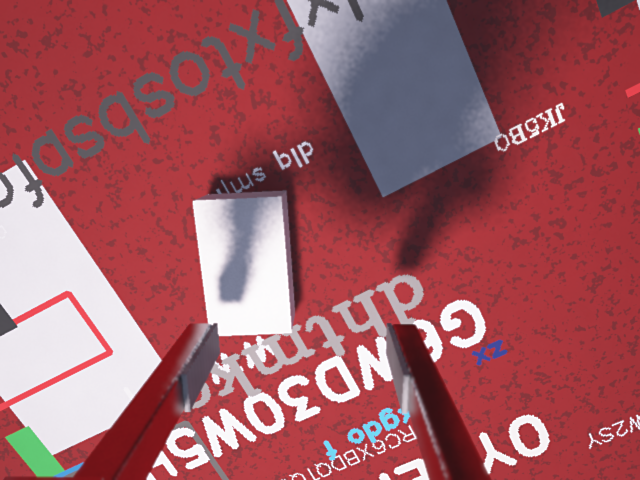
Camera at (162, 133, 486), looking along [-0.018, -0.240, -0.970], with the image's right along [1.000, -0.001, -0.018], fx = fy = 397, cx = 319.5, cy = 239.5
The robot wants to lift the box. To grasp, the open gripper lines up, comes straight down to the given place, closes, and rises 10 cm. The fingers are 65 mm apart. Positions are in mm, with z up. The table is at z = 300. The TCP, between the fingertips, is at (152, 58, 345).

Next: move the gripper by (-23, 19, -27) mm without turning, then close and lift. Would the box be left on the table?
No

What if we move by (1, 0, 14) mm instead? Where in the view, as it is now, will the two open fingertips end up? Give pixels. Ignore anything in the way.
(210, 356) and (393, 357)

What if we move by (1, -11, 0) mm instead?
(223, 362) and (386, 362)

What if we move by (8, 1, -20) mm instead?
(249, 313) and (398, 313)

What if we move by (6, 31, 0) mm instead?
(229, 263) and (404, 262)

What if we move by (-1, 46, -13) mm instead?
(217, 216) and (382, 216)
